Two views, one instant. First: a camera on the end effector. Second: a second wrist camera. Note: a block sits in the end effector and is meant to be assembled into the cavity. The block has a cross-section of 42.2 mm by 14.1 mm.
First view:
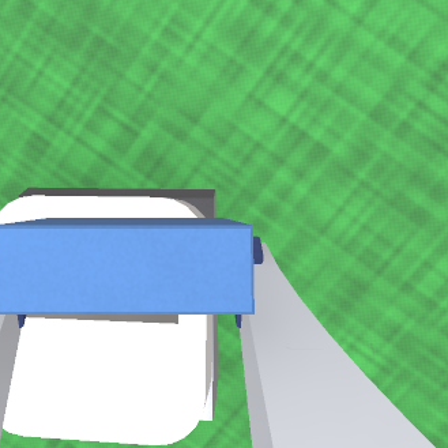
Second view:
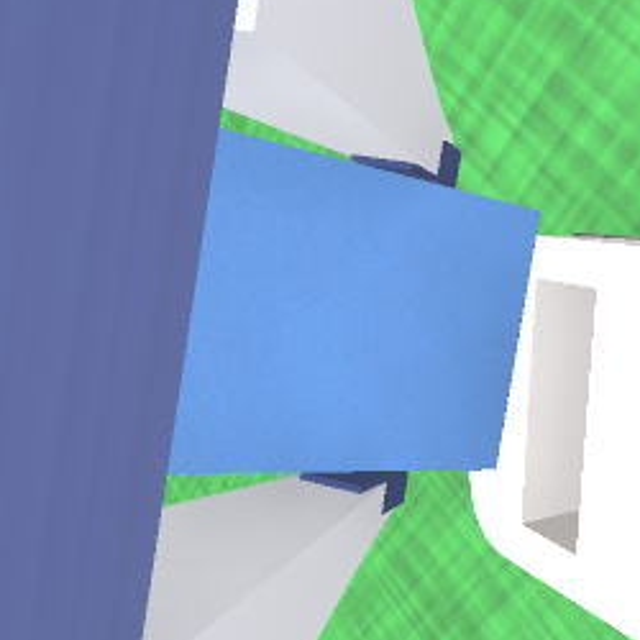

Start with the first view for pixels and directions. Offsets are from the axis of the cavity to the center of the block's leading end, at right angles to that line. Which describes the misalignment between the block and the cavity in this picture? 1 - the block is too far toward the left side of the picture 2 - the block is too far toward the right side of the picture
2
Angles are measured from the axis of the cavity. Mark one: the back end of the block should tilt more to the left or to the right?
left
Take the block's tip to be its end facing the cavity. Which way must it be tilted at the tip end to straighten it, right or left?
right
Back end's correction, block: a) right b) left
b
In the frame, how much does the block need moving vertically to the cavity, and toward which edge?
11 mm, toward the bottom edge
